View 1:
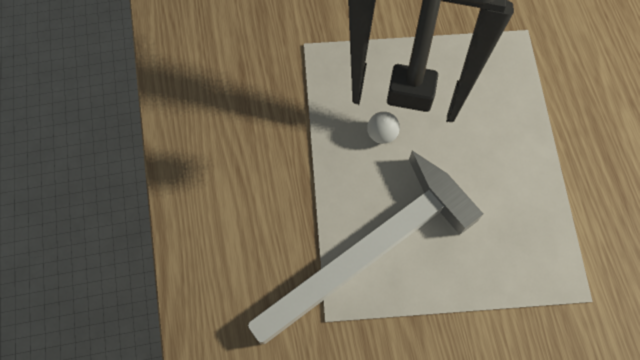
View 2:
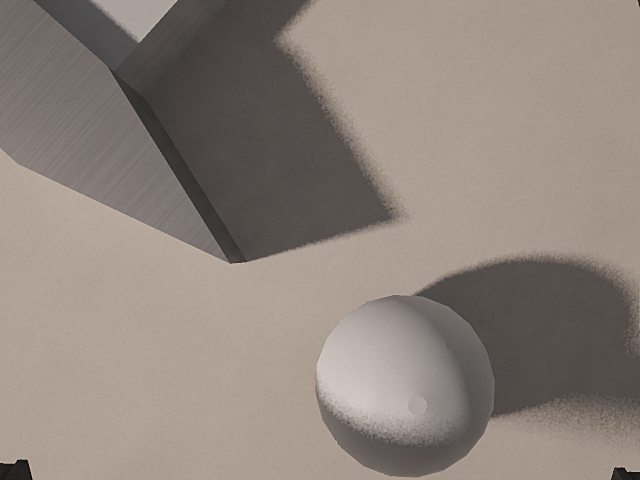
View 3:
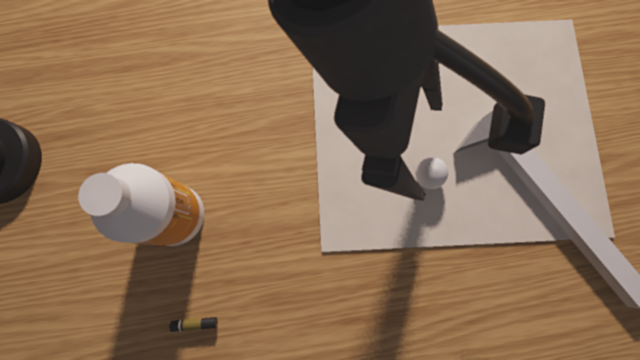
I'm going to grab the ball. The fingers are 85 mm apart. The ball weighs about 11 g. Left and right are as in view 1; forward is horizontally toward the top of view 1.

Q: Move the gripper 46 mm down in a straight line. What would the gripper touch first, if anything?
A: The table
